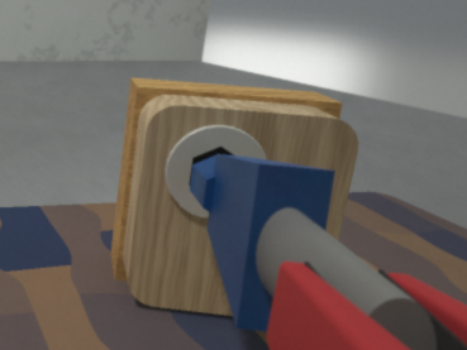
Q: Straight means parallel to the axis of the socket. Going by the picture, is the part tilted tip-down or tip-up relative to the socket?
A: tip-down

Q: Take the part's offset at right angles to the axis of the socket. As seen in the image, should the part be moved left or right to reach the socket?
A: Right

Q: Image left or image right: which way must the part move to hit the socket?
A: Image right
